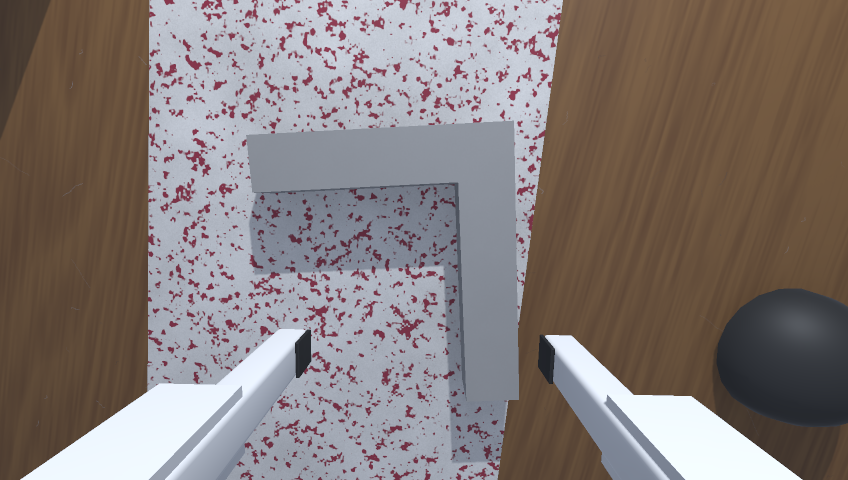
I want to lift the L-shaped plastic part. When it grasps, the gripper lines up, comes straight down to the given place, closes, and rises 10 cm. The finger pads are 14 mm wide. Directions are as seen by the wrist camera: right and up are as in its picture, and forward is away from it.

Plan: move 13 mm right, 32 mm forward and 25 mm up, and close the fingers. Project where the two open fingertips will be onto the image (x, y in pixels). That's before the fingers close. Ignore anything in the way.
(357, 276) and (543, 280)

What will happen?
It's held firmly, and lifts cleanly.

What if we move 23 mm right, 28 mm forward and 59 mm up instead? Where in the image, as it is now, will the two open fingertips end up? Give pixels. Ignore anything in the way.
(376, 210) and (566, 213)

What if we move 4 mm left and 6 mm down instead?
(302, 360) and (529, 366)
